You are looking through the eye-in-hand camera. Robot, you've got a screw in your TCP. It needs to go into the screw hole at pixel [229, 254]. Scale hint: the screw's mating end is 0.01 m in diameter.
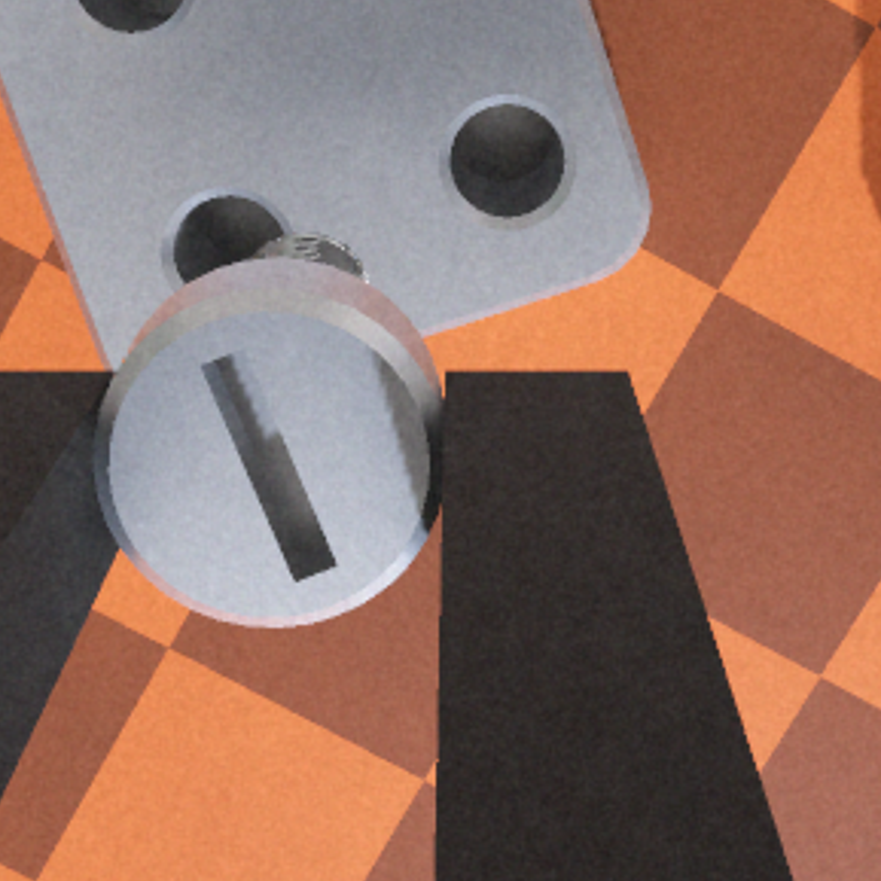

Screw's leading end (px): x=304, y=296
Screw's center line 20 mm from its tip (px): x=288, y=373
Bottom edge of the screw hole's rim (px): x=230, y=309
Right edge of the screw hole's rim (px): x=286, y=254
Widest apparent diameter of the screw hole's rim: 115 px
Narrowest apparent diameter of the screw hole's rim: 111 px
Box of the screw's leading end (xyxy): [239, 232, 370, 359]
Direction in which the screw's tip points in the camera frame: [-0.03, -0.17, 0.99]
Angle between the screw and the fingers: 2°
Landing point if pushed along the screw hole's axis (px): x=339, y=194
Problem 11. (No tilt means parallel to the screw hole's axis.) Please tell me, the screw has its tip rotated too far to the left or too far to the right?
Too far to the left.
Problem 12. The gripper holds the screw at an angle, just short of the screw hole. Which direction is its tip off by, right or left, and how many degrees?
Left, 2 degrees
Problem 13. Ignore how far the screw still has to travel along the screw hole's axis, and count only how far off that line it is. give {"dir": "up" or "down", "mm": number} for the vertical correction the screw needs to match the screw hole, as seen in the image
{"dir": "down", "mm": 5.8}
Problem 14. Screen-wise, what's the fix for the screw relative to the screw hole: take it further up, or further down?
Take it further down on the screen.
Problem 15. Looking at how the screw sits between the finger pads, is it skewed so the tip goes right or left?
Left
